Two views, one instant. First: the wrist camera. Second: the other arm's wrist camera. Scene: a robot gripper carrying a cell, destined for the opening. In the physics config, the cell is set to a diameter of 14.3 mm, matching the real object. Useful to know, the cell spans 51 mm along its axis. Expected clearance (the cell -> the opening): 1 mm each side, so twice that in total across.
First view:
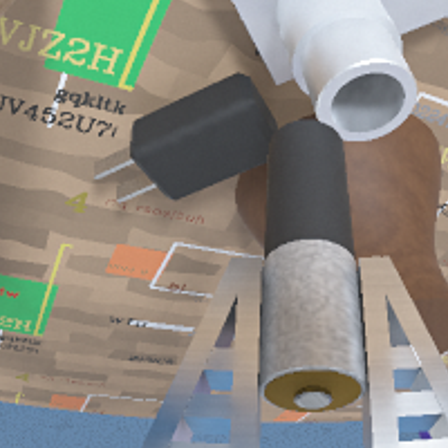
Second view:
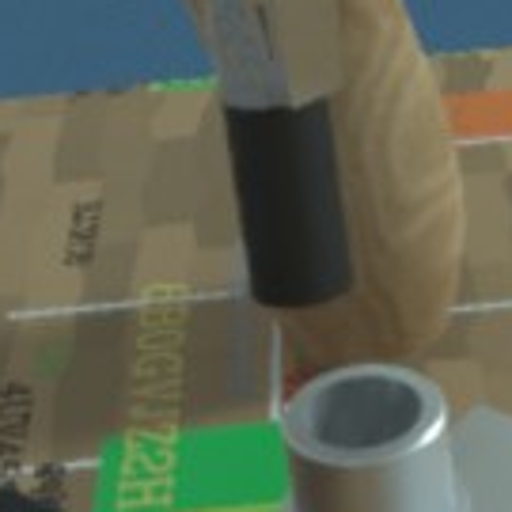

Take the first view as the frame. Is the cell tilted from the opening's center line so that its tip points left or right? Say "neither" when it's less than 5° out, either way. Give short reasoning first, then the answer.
Tip at (306, 148)
50 mm back along its center line: (312, 393)
If it were straight, that would be at (377, 396)
The difference has a component of 55.6 px left
At about 7.33 px/mm, that's 55.6 / 7.33 = 7.6 mm
Its tail end leans asin(7.6 / 50) = 9° that way, so its tip points right
Final answer: right

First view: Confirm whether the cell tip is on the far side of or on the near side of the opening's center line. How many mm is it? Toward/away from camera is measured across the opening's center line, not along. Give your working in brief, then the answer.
The first view: tip at (306, 148), opening at (368, 103)
The second view: tip at (303, 290), opening at (362, 411)
Let g be the gap along the axis, d the offset away from the first view's camera, and s the offset to the right in the first view
s ≈ -14.6 mm
In the first view it looks 2.9 mm out along the axis: 0.69 g + 0.72 d + 0.06 s = 2.9
In the second view it looks 17.6 mm out along the axis: 0.8 g - 0.41 d - 0.43 s = 17.6
Solving: g = 11.3 mm, d = -5.6 mm
Final answer: near side, 5.6 mm

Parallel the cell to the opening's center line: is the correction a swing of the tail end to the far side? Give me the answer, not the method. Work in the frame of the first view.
yes

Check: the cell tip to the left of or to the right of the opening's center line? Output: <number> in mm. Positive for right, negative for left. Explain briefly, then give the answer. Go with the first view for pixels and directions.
Tip at (306, 148), opening at (368, 103)
Gap along the axis ≈ 11.2 mm
Pushed straight in, it lands at (295, 110)
Its miss has a component of 71.0 px left
Scale that way ≈ 4.85 px/mm
Offset = 71.0 / 4.85 = 14.6 mm
Final answer: -14.6
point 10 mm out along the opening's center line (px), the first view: (382, 136)
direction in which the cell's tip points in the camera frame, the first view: [0.00, -0.64, 0.77]
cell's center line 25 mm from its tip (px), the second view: (277, 118)
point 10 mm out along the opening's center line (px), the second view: (355, 351)
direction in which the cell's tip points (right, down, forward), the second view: [0.12, 0.93, 0.34]
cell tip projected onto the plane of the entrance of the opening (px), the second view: (312, 356)
